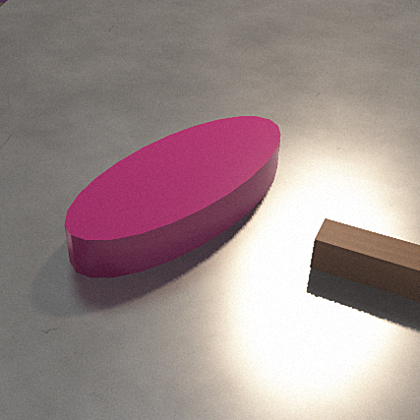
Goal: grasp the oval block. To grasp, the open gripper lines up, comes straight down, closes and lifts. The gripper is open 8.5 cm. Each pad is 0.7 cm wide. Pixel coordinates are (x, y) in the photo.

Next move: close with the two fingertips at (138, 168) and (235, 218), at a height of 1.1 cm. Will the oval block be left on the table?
No
